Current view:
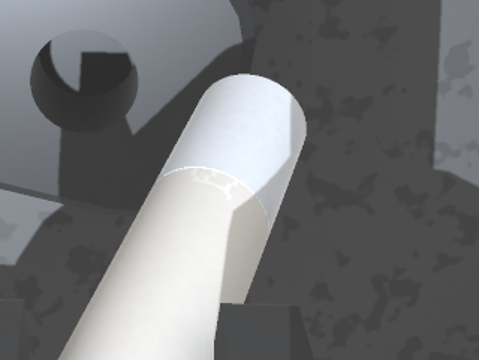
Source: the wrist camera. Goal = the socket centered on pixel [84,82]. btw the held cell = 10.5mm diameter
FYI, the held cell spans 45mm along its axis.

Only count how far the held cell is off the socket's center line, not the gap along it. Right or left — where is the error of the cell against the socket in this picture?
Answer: Right

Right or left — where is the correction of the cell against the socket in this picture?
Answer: Left

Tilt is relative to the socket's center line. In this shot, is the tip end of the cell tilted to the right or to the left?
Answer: It's tilted to the right.

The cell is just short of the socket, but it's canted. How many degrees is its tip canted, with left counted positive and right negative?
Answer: -21°

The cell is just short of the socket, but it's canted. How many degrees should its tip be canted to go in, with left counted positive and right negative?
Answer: +21°

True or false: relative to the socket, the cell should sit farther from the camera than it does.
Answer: False

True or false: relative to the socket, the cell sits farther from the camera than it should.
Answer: True

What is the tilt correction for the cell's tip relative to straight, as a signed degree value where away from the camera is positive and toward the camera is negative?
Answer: +10°
